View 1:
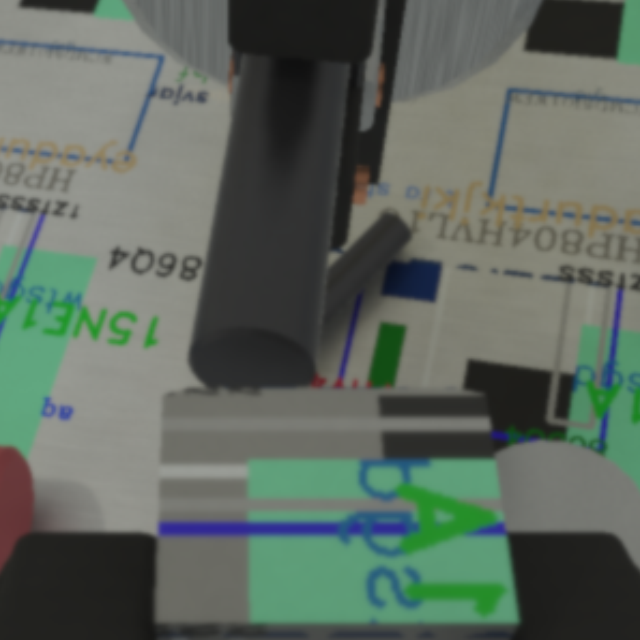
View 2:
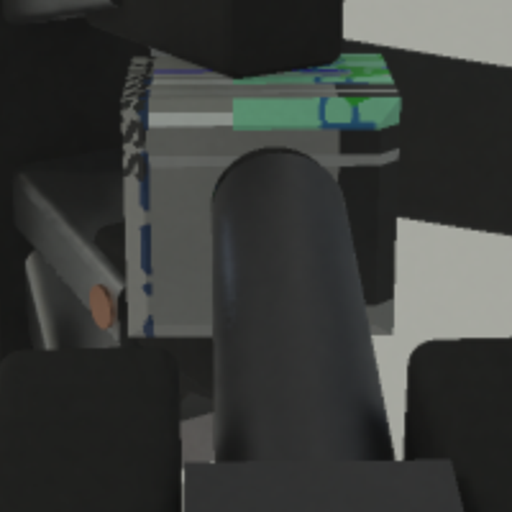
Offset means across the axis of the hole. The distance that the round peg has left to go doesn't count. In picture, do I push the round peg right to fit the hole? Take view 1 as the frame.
Yes
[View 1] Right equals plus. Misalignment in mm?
-2.6 mm
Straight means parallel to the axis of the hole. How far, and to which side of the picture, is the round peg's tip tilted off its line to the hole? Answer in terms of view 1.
7.6° to the left
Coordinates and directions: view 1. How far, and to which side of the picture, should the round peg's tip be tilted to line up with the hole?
7.6° to the right
